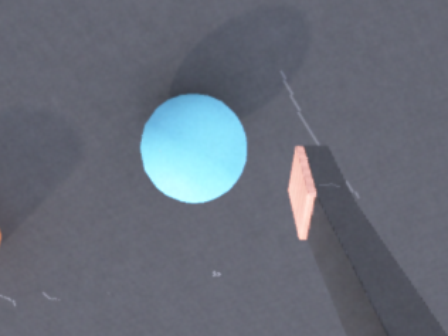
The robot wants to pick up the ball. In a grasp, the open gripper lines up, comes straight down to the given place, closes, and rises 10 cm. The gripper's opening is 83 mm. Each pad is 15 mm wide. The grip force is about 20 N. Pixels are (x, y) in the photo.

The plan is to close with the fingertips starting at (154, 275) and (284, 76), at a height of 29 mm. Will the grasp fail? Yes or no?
Yes
